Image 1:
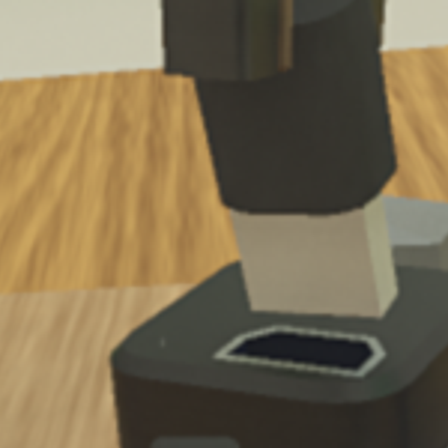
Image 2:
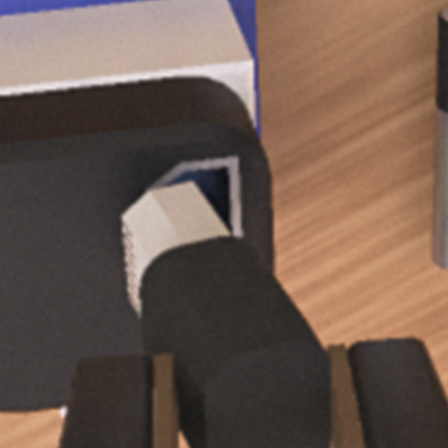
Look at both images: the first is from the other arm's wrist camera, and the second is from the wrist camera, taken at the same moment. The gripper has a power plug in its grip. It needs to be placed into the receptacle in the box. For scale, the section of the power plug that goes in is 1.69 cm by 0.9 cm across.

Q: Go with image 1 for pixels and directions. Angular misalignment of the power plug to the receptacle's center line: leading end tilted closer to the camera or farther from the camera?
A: farther

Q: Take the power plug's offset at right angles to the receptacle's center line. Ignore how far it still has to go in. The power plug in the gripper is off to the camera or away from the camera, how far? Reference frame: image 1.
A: Away from the camera, 4.0 mm.

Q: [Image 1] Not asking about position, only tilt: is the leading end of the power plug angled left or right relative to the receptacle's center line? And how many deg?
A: 8° right

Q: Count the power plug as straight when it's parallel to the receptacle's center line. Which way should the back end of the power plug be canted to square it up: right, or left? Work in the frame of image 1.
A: It should be canted right.
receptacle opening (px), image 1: [306, 349]
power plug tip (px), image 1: [329, 295]
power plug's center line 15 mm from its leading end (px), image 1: [308, 182]
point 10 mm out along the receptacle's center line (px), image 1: [302, 269]
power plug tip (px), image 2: [160, 247]
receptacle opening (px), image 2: [195, 231]
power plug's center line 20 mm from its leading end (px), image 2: [216, 336]
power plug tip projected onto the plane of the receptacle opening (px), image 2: [155, 227]
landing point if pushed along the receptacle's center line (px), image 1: [331, 335]
